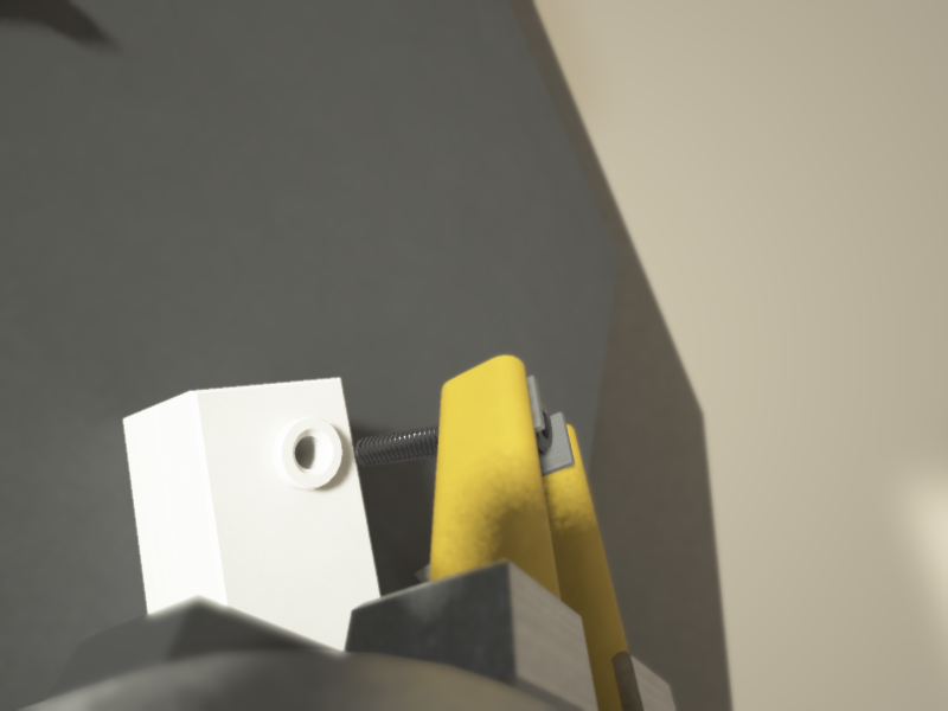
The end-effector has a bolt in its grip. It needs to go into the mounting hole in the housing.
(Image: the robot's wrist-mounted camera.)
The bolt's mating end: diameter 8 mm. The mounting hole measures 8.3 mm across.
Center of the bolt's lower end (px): (364, 452)
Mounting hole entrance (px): (313, 451)
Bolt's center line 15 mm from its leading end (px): (409, 445)
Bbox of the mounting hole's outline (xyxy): [298, 435, 327, 468]
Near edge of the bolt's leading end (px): (355, 454)
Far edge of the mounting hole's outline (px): (327, 449)
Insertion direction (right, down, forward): [-0.81, 0.23, 0.54]
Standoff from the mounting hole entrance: 2 mm
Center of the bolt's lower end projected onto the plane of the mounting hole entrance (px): (360, 452)
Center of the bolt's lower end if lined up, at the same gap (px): (317, 450)

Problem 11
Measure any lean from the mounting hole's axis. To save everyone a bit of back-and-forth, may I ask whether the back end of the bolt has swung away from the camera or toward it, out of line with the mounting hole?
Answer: Away

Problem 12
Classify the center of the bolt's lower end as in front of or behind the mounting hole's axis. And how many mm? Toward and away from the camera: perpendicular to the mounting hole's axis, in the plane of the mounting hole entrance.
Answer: 15 mm behind

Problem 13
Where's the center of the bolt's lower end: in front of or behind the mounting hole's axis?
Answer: Behind
